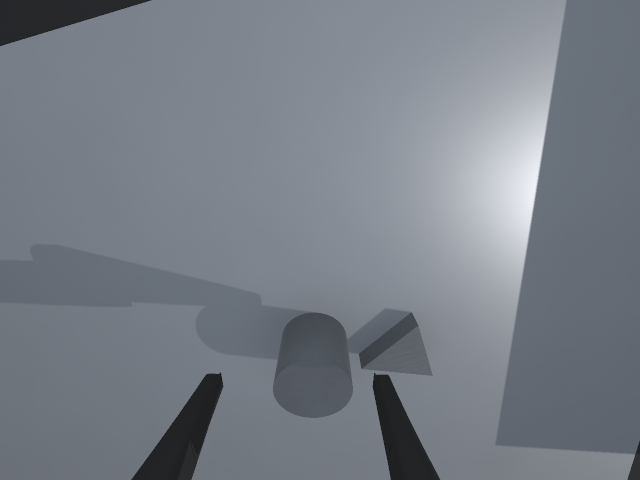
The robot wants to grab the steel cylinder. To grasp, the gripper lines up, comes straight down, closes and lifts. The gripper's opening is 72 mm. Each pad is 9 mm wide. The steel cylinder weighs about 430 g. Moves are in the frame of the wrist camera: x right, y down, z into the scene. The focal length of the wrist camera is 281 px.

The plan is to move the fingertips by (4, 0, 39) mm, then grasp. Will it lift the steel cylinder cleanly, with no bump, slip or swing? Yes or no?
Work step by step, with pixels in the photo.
Open fingertips: (250, 347) and (367, 347)
Their height above the table: 13 mm
Way in: clear.
The fingers overlap it by 26 mm from their tips.
Width at the pads: 42 mm
Once gripped, the pads press on it head-on.
Weight: about 430 g
Center of mass: (313, 362), 5 mm horizontally from the middle of where it's gripped
The pads can hold that.
Answer: Yes
